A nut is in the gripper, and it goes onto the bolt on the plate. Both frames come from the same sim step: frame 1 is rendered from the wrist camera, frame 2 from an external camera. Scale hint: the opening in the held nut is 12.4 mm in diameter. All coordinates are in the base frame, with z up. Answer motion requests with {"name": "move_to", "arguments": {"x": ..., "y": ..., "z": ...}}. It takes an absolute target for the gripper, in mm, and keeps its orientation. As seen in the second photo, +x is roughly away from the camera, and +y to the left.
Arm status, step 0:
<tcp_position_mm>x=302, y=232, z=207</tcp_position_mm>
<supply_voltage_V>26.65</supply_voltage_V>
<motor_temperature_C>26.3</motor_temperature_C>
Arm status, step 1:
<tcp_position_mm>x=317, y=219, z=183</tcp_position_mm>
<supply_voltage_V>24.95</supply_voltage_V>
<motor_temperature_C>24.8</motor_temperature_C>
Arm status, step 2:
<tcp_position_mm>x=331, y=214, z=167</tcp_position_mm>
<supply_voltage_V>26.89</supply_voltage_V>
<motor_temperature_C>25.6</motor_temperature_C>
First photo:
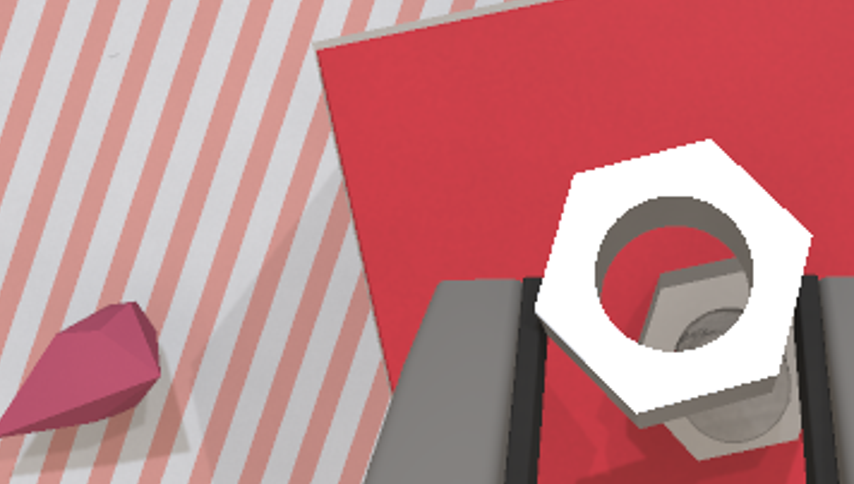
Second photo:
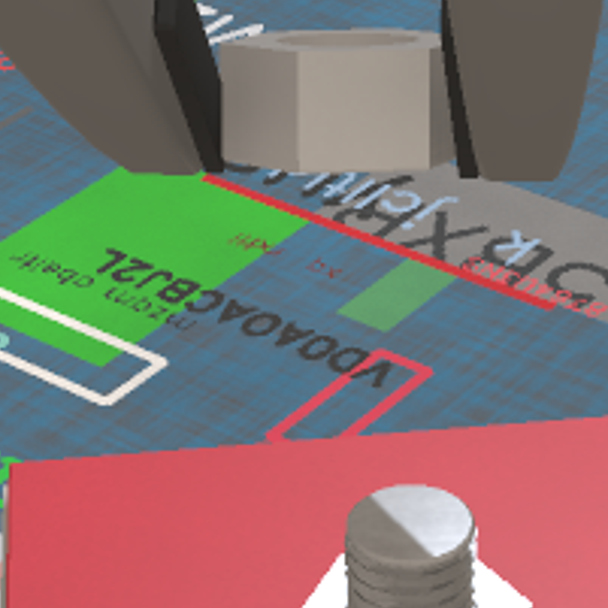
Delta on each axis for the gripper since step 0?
x=29, y=-18, z=-40
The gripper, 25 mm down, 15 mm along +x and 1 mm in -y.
{"name": "move_to", "arguments": {"x": 346, "y": 213, "z": 142}}
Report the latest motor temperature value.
25.6 C
